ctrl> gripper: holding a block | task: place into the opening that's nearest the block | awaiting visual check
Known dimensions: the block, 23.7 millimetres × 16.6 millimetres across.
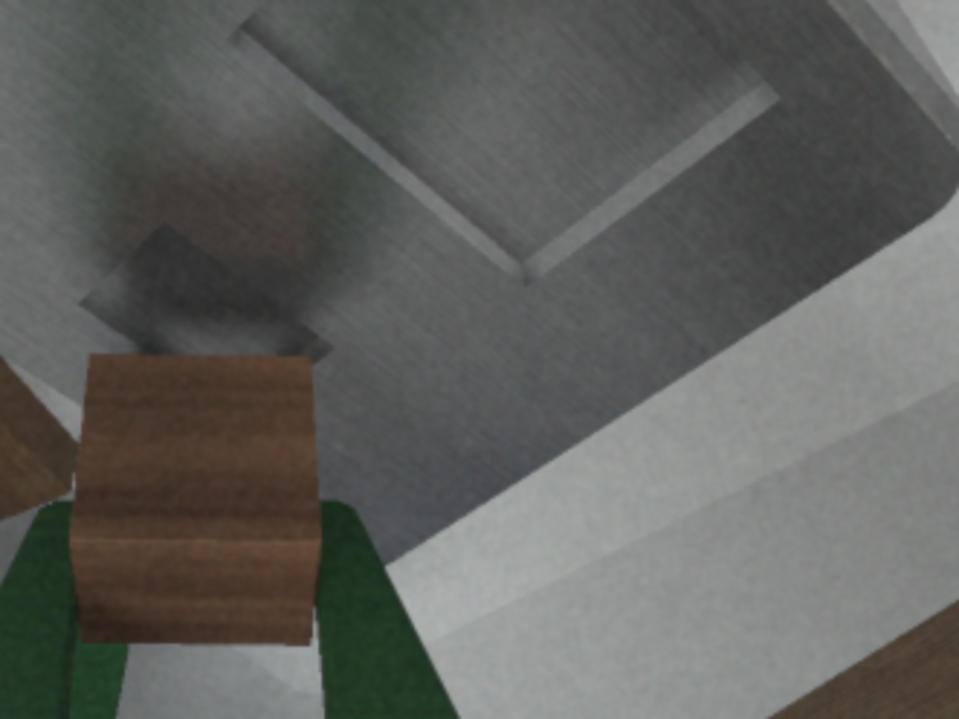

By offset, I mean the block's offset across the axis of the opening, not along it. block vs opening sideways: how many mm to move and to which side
0.9 mm, left

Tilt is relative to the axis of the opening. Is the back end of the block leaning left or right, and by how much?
Right, 2.2°

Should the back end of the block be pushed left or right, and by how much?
Left, 2.2°

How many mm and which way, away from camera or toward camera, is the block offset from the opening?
4.0 mm away from the camera.

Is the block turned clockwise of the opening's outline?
No.

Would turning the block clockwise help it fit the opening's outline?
Yes.

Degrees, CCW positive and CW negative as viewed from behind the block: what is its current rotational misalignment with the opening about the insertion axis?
40.7°
